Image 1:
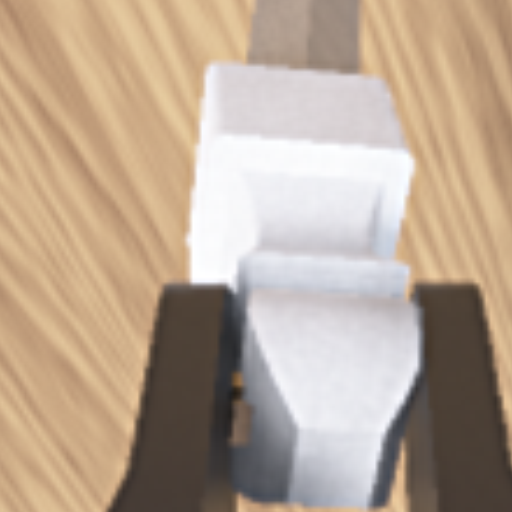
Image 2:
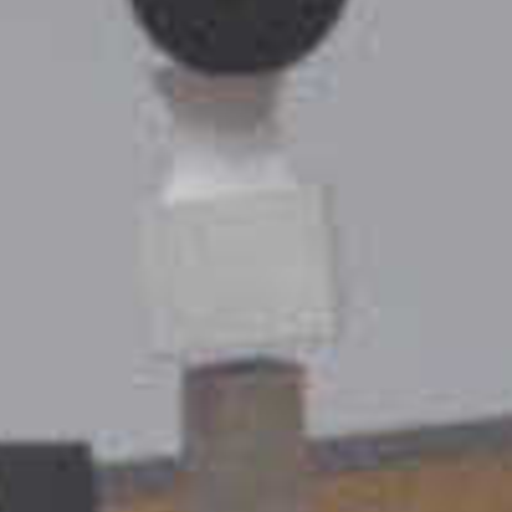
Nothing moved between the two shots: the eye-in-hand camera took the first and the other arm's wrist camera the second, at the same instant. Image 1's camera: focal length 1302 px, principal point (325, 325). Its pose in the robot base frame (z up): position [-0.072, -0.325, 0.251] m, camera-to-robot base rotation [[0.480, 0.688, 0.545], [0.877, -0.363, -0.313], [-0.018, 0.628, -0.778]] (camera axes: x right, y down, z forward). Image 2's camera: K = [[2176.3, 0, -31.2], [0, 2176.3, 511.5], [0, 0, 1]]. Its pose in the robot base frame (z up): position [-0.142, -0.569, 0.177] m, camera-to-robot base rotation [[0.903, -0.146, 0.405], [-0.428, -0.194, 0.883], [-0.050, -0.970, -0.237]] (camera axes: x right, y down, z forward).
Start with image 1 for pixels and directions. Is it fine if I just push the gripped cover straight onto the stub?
Not yet. Tilt the gripped cover's rear end 6° left and 5° to the far side, pivoting on its leading end. Turn it 39° counterclockwise, as seen from its rear end. Shift the gripped cover 1.4 mm right and 1.0 mm to the near side. Then guide it straight on.
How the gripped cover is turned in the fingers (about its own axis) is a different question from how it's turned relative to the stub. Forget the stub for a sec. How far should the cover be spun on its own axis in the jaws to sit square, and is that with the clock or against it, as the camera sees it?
8 degrees against the clock
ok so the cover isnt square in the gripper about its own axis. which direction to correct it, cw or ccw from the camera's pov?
ccw
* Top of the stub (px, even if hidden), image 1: (300, 143)
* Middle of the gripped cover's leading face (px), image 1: (285, 164)
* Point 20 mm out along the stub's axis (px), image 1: (293, 255)
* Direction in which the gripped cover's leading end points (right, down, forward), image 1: [-0.10, -0.56, 0.82]
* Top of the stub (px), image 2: (242, 365)
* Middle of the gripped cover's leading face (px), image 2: (250, 343)
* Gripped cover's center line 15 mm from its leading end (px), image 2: (236, 208)
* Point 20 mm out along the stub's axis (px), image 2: (238, 187)
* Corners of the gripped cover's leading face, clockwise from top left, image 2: (145, 359), (166, 347), (350, 327), (343, 337)
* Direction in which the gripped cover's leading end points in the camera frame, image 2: [0.12, 0.99, 0.12]
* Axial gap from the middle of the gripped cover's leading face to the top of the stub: 2.8 mm
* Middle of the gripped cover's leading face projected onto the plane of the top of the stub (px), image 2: (251, 367)
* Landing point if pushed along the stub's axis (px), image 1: (286, 150)
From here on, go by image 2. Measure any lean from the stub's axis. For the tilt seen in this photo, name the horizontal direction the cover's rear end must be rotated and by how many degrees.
Right, 5°
